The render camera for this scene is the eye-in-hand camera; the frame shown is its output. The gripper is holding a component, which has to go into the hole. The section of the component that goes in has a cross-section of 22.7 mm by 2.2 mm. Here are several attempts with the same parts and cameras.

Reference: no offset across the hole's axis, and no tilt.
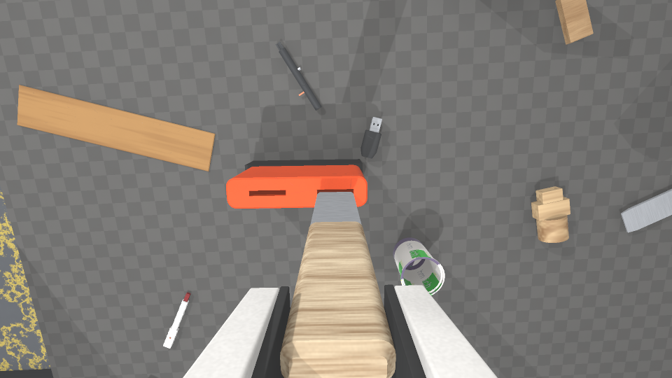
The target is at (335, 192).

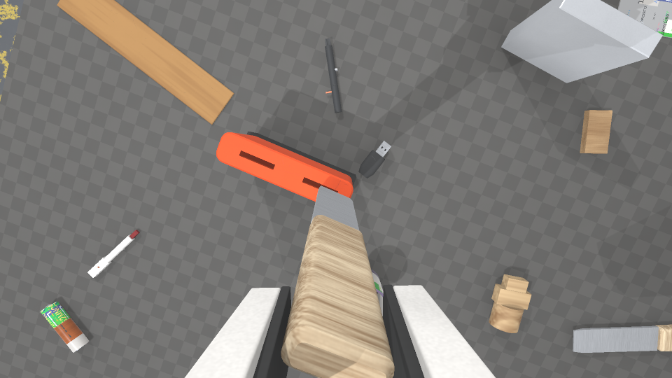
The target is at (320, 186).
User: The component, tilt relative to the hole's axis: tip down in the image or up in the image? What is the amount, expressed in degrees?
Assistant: 5° up

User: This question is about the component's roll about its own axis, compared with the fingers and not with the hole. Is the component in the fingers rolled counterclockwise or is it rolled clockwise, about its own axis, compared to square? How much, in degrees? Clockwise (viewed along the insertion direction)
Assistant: 25° clockwise

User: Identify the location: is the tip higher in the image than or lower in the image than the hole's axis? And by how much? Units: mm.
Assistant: 3.8 mm lower

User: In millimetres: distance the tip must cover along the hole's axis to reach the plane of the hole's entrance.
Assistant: Unclear when looking along the axis: about 0 to 8 mm. A side view would settle it.

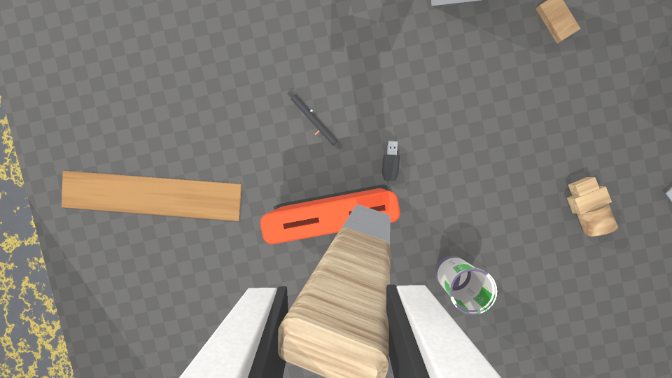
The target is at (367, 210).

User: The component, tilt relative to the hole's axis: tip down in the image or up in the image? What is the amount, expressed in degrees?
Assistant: 5° up

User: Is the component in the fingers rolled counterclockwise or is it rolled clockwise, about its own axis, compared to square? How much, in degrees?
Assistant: 18° clockwise

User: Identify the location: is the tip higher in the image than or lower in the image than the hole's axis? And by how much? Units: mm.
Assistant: 0.8 mm higher

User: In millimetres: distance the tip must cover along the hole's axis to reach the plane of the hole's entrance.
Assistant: Unclear when looking along the axis: about 0 to 10 mm. A side view would settle it.

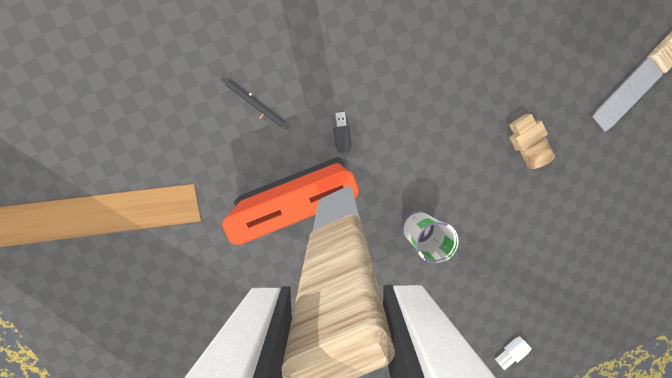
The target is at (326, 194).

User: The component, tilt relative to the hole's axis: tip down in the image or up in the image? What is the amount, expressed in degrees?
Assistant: 2° up

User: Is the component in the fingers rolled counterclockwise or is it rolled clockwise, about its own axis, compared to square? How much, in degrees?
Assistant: 25° counterclockwise

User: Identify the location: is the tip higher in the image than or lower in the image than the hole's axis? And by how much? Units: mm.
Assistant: 1.7 mm higher

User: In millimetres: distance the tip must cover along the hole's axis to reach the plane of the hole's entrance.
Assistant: Unclear when looking along the axis: about 0 to 13 mm. A side view would settle it.

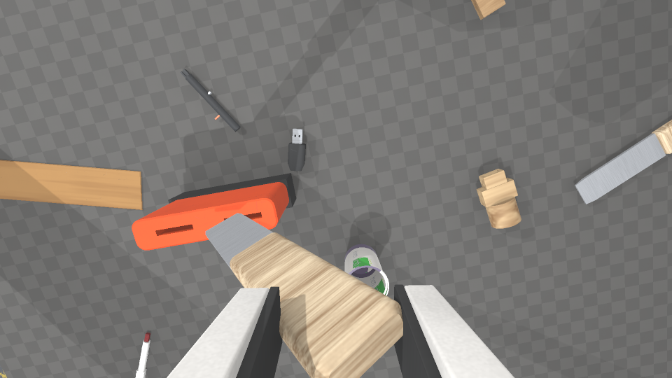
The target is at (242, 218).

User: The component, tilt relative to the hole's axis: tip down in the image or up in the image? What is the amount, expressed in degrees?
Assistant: 6° down

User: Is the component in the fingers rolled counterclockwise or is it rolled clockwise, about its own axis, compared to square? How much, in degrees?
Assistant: 26° counterclockwise

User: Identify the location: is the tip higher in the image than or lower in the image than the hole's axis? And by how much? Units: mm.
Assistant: 0.1 mm lower
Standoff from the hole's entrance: 8.9 mm

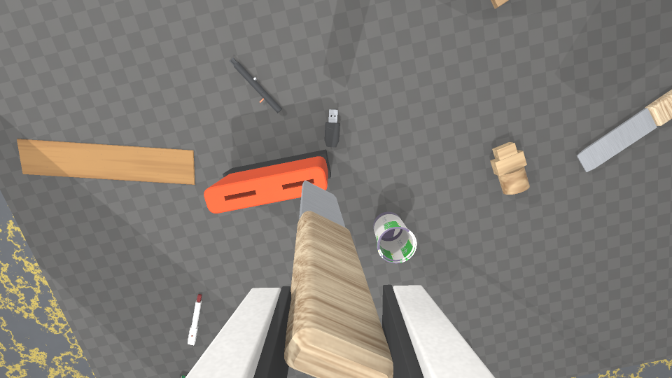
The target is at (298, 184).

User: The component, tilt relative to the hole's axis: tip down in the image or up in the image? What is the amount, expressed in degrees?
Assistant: 1° down

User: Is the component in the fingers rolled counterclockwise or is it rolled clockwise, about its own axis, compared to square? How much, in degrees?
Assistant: 29° clockwise

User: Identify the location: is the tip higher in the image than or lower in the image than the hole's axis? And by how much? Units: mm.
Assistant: 5.1 mm higher

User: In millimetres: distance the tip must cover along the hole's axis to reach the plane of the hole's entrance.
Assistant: Unclear when looking along the axis: about 15 to 41 mm. A side view would settle it.

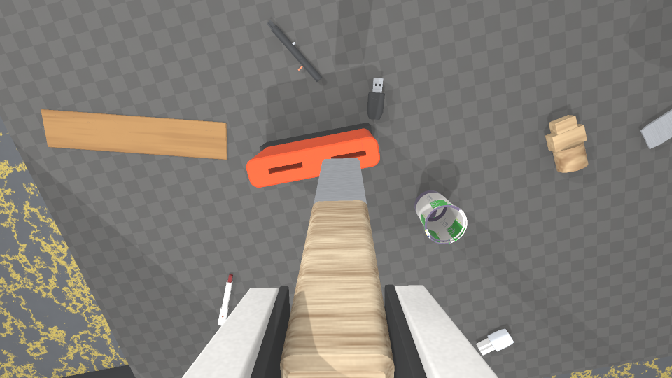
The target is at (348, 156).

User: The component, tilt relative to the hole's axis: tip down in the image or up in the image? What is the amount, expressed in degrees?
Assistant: 5° up

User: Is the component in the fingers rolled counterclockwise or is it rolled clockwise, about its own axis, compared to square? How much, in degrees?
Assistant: 1° counterclockwise

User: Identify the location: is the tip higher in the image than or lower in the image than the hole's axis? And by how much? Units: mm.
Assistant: 1.5 mm higher

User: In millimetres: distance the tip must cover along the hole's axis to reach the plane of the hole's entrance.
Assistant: Unclear when looking along the axis: about 3 to 26 mm. A side view would settle it.

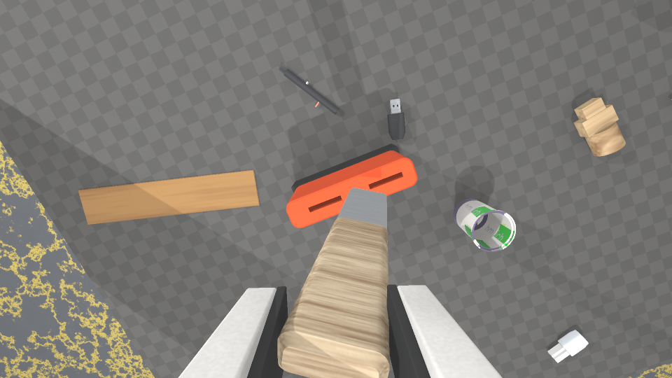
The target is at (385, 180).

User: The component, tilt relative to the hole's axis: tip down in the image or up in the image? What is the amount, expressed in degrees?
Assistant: 1° up

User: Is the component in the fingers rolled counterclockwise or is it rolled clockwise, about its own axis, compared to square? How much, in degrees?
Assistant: 10° clockwise

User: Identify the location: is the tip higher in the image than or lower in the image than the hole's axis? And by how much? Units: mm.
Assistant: 4.6 mm lower

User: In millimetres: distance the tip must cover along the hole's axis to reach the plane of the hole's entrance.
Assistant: Unclear when looking along the axis: about 0 to 20 mm. A side view would settle it.
